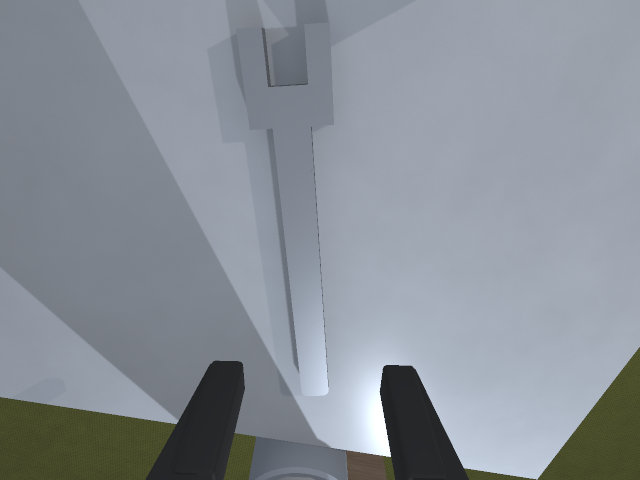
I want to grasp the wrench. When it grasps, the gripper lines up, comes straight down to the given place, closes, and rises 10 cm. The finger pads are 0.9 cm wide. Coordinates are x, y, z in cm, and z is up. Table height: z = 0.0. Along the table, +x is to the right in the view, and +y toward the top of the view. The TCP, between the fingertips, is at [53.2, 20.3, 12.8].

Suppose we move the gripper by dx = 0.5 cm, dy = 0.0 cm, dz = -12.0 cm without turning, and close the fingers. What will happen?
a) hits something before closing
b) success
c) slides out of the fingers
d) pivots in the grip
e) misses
a

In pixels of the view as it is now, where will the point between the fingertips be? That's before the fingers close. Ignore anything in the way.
[325, 222]
